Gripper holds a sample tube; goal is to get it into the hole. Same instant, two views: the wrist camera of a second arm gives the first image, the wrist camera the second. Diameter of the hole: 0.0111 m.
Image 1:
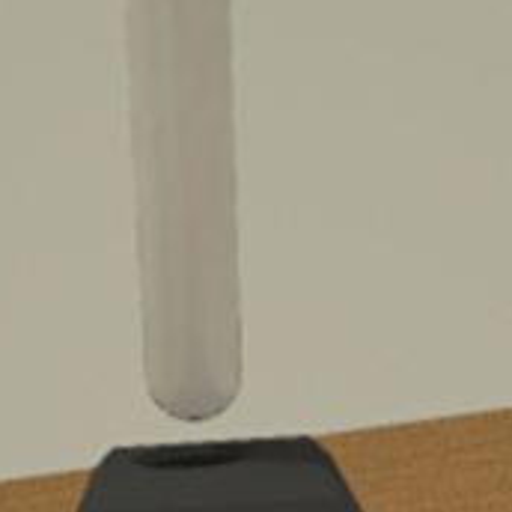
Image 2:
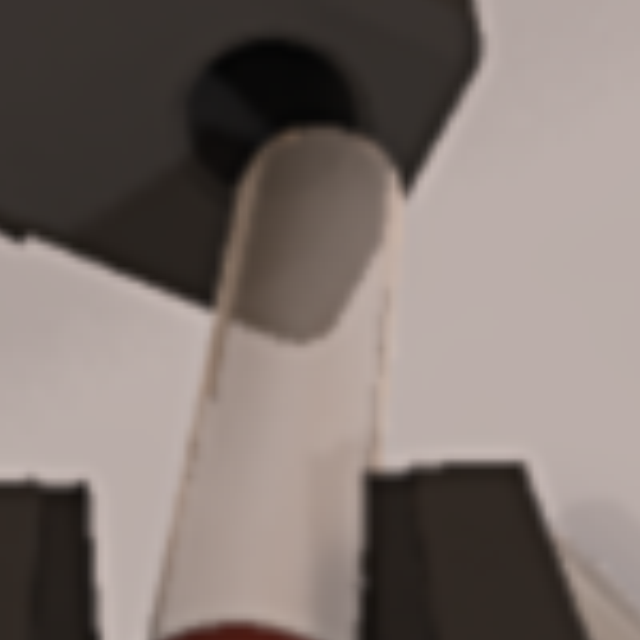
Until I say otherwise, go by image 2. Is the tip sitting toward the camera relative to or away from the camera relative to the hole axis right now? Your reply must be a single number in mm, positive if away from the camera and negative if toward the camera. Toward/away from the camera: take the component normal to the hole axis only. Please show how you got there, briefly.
Image 2: tip at (326, 176), hole at (271, 125)
Image 1: tip at (195, 419), hole at (193, 456)
Let g be the gap along the axis, d the offset away from image 2's camera, and s the offset to the right in image 2
s ≈ 3.4 mm
In image 2 it looks 3.2 mm out along the axis: 0.42 g + 0.91 d - 0.02 s = 3.2
In image 1 it looks 3.9 mm out along the axis: 0.98 g + 0.08 d + 0.16 s = 3.9
Solving: g = 3.3 mm, d = 2.1 mm
Answer: 2.1

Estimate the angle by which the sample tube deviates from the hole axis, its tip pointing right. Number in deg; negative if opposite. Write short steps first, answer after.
Tip at (326, 176)
30 mm back along its center line: (291, 411)
If it were straight, that would be at (340, 418)
The difference has a component of 48.5 px left
At about 18.57 px/mm, that's 48.5 / 18.57 = 2.6 mm
Its tail end leans asin(2.6 / 30) = 5° that way, so its tip points right
Answer: 5

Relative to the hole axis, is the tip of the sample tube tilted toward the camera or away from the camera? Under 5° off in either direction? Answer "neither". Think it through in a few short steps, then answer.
If it were straight, the sample tube would be seen about 26° from end-on
It's seen about 25° from end-on
Its tail end leans 26 - 25 = 1° toward the camera, so its tip points away from the camera
Answer: neither

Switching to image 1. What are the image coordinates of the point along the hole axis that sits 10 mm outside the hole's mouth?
(187, 359)

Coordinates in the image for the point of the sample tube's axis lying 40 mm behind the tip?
(177, 7)

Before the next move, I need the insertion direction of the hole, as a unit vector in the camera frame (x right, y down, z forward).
[0.06, 0.96, 0.28]

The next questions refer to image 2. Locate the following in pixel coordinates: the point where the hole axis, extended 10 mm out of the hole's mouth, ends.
(272, 194)

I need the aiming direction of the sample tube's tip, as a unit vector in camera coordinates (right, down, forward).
[0.06, -0.51, 0.86]

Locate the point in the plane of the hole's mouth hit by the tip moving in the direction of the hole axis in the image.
(324, 154)

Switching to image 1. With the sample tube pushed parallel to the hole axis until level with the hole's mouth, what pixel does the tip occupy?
(197, 449)

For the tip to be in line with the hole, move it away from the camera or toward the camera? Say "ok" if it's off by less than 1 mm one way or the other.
toward
